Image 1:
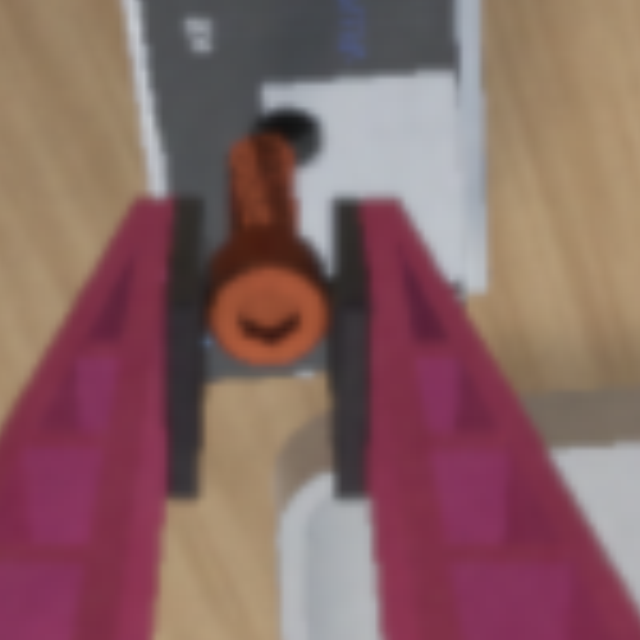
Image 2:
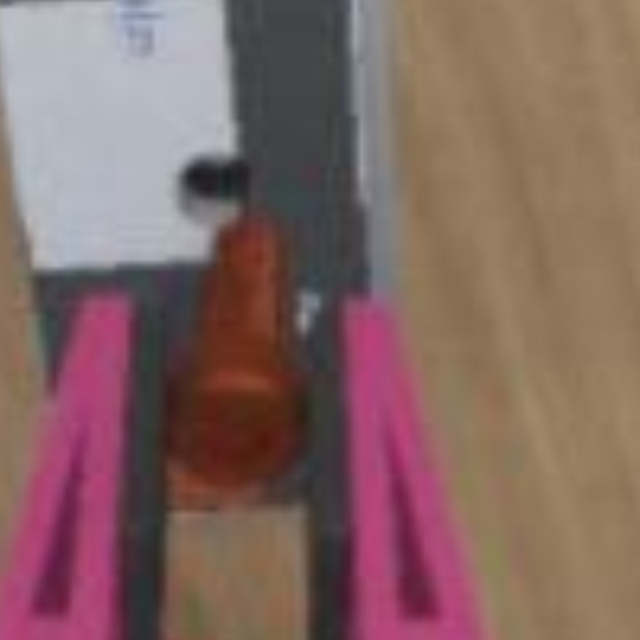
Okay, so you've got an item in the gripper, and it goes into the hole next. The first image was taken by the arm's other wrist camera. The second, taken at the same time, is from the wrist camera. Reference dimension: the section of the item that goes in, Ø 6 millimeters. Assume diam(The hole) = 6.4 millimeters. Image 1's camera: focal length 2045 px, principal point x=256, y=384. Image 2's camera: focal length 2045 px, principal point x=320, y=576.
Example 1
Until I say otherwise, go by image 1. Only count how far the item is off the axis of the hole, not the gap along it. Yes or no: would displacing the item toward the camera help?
No
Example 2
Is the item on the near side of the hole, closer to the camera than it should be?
Yes
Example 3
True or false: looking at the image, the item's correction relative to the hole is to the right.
True
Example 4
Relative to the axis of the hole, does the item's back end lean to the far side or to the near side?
near side
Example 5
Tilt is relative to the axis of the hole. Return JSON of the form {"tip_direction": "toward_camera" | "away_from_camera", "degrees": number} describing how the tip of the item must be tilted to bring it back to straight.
{"tip_direction": "toward_camera", "degrees": 3.1}
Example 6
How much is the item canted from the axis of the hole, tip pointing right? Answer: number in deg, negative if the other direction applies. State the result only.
-1.6
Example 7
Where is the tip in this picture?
x=260, y=163
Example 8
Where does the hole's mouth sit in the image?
x=287, y=139
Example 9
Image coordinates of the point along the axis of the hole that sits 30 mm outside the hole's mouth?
x=290, y=337
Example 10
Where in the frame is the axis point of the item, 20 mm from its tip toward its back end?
x=267, y=284
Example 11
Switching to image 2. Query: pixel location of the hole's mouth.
x=216, y=194
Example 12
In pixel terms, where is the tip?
x=246, y=251
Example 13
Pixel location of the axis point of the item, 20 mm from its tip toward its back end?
x=237, y=398
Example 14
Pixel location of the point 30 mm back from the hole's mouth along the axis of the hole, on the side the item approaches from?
x=211, y=389
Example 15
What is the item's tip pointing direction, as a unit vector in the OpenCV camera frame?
[0.00, -0.62, 0.79]
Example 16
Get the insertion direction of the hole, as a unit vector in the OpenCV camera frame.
[-0.03, -0.57, 0.82]
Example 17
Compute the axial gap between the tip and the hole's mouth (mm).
6.7 mm
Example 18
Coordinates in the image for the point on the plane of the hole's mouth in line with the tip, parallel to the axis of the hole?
x=246, y=212
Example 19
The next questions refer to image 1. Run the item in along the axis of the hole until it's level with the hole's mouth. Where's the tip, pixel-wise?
x=261, y=124
